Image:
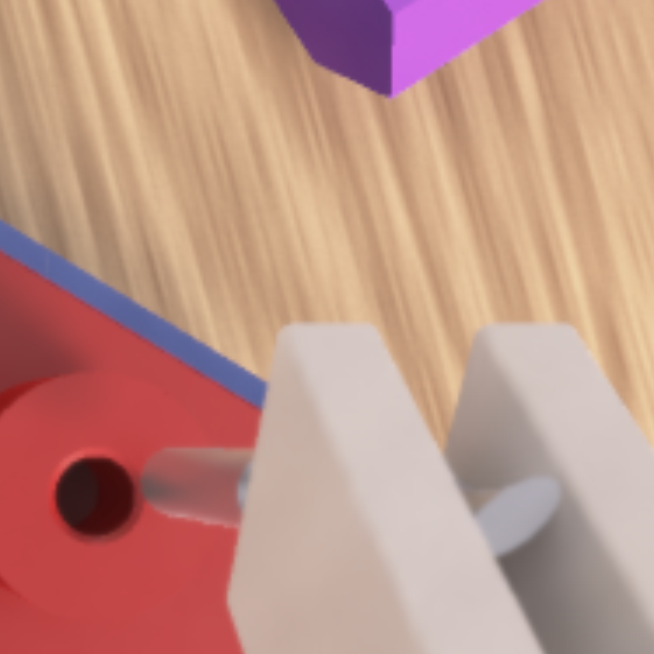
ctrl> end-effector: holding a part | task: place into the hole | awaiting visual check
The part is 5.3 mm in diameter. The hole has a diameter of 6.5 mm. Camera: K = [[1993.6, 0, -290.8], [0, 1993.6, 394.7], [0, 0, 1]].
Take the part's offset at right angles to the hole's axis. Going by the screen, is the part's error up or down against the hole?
The error is up on the screen.

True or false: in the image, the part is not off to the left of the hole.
True
